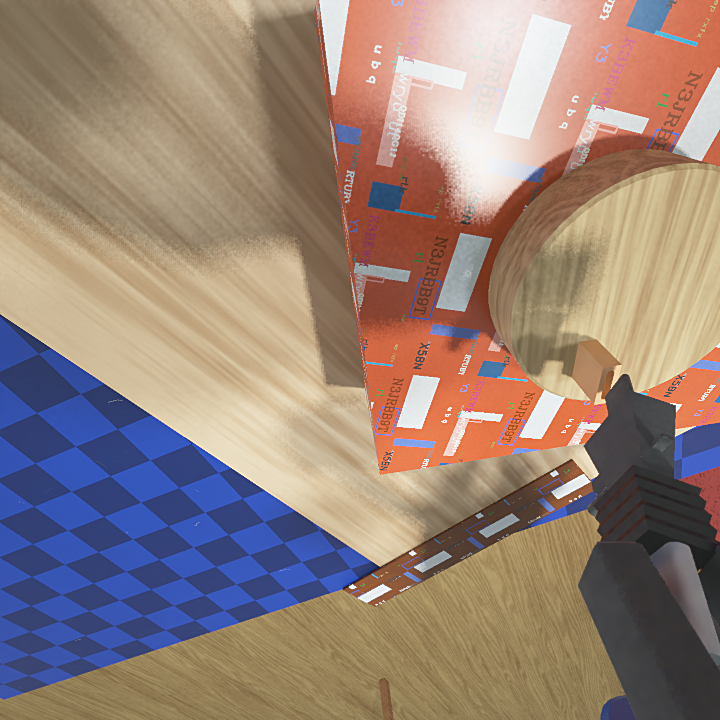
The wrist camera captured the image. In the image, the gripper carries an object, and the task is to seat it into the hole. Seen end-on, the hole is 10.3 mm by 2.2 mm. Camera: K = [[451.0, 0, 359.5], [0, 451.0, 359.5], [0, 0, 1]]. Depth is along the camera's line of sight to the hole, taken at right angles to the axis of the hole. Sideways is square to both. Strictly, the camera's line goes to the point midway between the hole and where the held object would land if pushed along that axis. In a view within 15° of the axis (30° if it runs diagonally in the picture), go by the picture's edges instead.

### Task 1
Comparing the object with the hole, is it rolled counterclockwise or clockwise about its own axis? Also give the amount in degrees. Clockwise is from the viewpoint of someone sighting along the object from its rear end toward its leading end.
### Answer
Clockwise, 18°
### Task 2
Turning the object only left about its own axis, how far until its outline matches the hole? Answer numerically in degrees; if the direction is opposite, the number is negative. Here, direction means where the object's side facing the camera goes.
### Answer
18
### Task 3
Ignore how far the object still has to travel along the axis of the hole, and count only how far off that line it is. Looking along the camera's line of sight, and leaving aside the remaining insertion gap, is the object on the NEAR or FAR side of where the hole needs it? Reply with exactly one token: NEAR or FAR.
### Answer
NEAR
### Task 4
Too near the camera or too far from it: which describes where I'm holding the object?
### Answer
Too near the camera.
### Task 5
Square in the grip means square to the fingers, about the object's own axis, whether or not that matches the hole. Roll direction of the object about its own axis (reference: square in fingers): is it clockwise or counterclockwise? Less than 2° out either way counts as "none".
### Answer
Clockwise
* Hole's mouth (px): (607, 385)
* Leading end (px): (616, 386)
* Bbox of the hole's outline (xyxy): [600, 370, 615, 399]
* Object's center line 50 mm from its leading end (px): (658, 555)
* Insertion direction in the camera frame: [-0.10, -0.56, 0.82]
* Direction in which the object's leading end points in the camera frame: [0.28, -0.58, 0.76]
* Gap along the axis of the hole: 3.3 mm
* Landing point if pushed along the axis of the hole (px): (610, 379)
